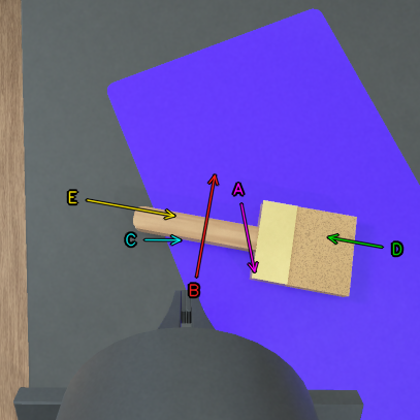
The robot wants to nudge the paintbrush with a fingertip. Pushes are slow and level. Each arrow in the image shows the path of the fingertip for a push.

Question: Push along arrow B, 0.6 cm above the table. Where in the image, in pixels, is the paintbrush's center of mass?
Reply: [265, 241]

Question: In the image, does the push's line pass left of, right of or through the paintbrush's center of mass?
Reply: Left of it

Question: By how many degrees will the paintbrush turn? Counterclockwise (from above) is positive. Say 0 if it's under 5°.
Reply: -37
